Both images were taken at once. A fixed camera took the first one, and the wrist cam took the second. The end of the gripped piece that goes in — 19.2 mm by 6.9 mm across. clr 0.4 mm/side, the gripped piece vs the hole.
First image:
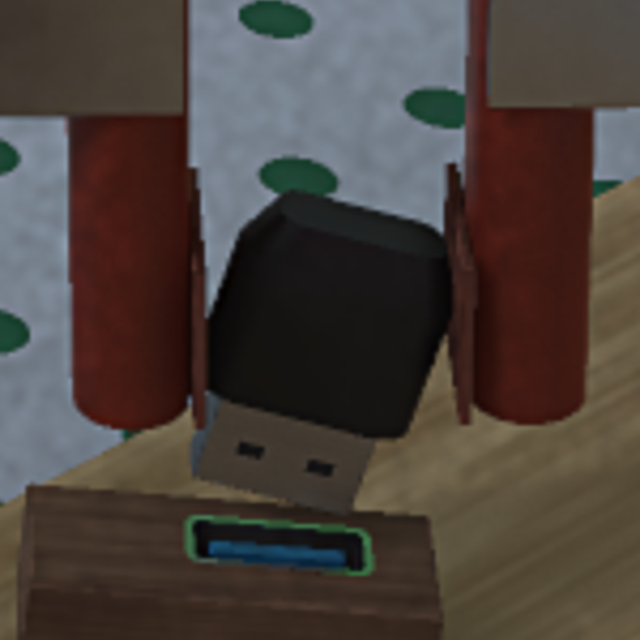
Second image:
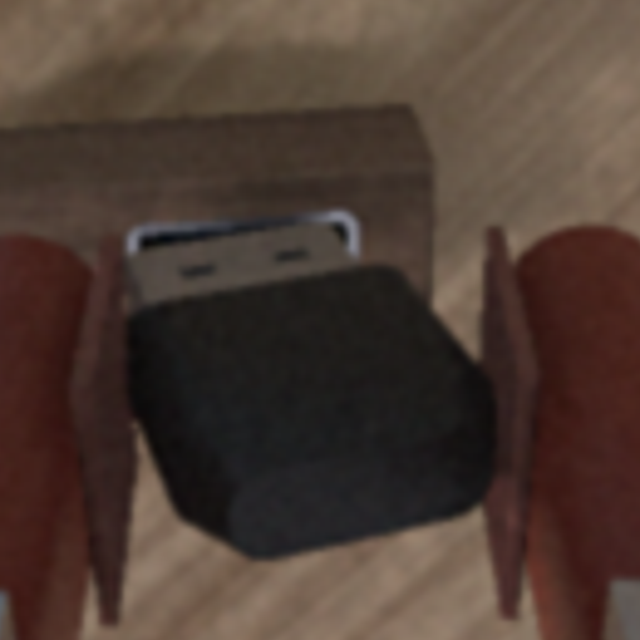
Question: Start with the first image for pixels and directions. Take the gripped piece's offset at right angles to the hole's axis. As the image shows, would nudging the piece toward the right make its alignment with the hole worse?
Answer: No
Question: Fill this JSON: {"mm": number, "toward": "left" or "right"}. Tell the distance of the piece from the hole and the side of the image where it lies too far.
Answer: {"mm": 2.1, "toward": "left"}
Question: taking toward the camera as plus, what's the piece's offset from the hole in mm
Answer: -2.9 mm
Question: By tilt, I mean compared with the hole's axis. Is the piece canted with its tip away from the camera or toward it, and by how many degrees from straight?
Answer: Tip toward the camera, 3°
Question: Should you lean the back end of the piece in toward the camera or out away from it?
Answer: toward
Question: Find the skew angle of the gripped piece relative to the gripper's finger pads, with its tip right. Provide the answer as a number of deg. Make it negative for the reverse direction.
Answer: -17
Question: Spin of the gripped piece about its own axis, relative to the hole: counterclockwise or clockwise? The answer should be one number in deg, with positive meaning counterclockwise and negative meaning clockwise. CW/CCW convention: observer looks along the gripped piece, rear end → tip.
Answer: 0
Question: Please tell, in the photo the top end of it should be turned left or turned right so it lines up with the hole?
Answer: left
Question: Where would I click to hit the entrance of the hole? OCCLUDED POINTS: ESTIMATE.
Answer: [278, 545]
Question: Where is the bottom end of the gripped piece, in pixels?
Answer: [268, 482]
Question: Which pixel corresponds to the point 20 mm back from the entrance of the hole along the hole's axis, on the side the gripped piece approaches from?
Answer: [298, 400]
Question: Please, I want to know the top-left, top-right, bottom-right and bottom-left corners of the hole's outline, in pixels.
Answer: [191, 519], [362, 533], [366, 571], [194, 558]
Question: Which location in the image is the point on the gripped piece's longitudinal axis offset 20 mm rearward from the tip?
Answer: [321, 339]
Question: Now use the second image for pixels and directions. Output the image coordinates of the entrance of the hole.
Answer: [243, 262]
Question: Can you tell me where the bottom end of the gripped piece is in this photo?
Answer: [229, 269]
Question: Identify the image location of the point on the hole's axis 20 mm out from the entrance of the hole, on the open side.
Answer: [264, 380]
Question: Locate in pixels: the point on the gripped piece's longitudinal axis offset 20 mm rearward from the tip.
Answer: [297, 383]
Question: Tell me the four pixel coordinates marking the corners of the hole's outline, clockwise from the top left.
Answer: [135, 233], [348, 219], [348, 290], [141, 304]
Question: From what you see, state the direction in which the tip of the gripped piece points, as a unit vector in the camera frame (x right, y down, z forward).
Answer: [-0.30, -0.36, 0.88]
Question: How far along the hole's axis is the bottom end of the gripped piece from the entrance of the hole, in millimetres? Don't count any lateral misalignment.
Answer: 6.4 mm
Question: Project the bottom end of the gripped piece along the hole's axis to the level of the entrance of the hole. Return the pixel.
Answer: [224, 234]
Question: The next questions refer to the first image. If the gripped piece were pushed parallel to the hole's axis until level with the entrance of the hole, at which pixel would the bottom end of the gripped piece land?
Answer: [262, 528]
